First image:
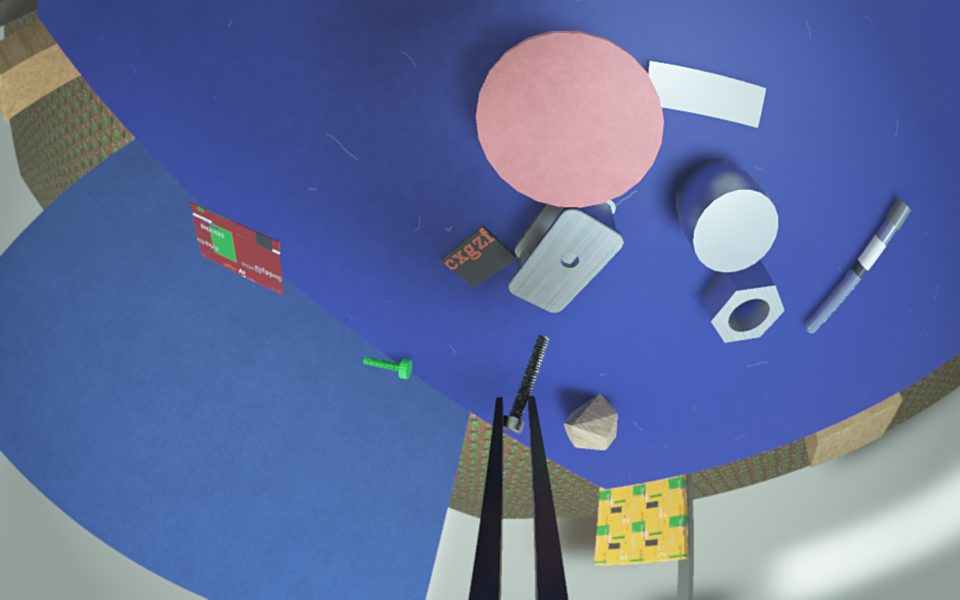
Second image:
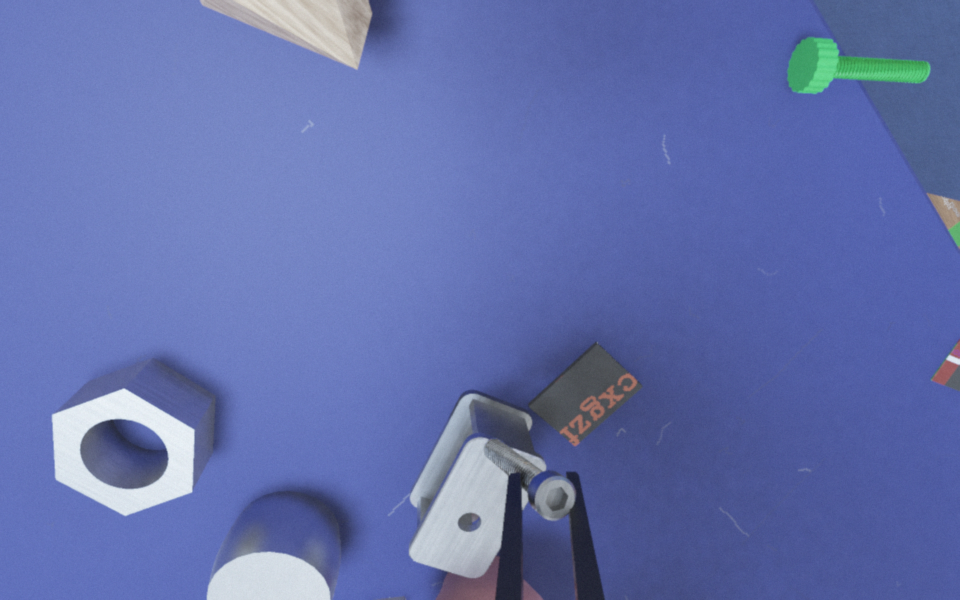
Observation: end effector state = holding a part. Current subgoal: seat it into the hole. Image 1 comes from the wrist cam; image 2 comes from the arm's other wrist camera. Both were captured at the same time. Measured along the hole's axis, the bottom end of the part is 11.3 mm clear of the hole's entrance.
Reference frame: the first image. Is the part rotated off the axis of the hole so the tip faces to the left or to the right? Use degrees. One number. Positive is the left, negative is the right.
-14

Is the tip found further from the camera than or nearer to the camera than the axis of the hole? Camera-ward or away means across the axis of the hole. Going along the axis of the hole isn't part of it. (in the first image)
Further

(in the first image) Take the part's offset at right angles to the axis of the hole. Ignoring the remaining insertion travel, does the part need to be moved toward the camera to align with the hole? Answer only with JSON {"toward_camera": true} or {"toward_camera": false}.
{"toward_camera": true}

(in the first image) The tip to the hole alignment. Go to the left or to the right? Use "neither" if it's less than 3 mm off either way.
Right

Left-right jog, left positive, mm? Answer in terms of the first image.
-9.4 mm

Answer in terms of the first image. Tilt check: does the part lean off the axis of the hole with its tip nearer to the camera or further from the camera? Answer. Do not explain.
Nearer
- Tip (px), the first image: (543, 337)
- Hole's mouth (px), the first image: (569, 260)
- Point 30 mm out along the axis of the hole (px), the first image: (569, 317)
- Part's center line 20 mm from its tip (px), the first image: (528, 380)
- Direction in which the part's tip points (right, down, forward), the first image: [0.37, -0.85, 0.38]
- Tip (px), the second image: (493, 448)
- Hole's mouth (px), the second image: (469, 522)
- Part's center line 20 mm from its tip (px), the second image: (519, 469)
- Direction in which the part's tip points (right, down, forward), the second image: [-0.29, -0.02, 0.96]
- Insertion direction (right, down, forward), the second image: [-0.09, -0.35, 0.93]
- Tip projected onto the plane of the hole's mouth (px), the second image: (489, 426)
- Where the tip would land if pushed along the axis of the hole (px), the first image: (545, 318)
